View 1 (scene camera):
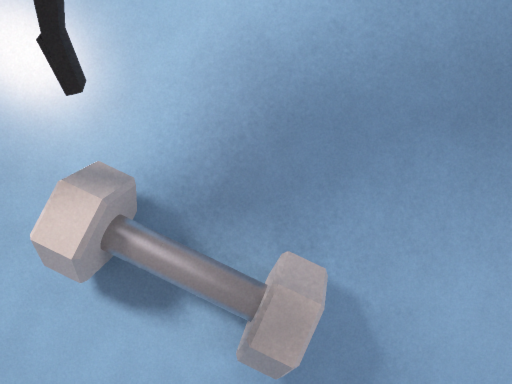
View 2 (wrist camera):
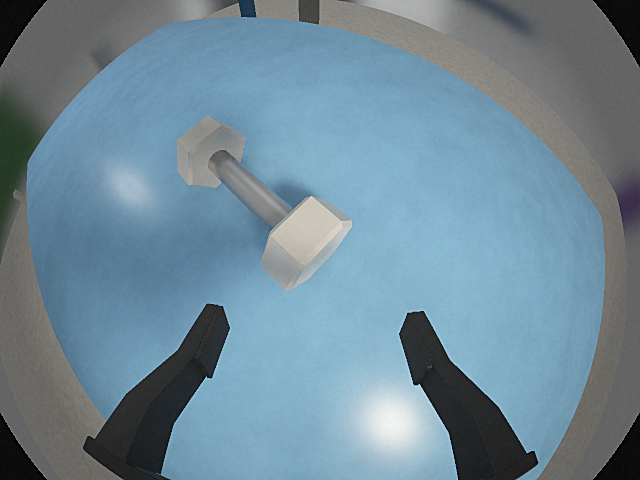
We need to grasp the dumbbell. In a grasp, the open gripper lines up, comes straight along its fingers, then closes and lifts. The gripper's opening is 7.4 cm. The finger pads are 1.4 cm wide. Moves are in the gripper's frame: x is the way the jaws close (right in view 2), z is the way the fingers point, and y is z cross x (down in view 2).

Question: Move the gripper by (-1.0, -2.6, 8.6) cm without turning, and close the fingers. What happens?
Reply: It slips out of the fingers as they lift.
